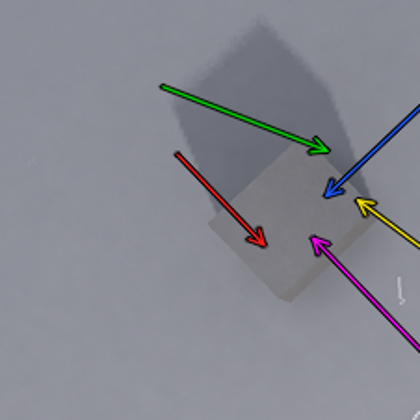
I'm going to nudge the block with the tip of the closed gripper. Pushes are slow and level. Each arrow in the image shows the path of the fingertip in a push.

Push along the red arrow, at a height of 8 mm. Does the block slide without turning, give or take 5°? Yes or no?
No
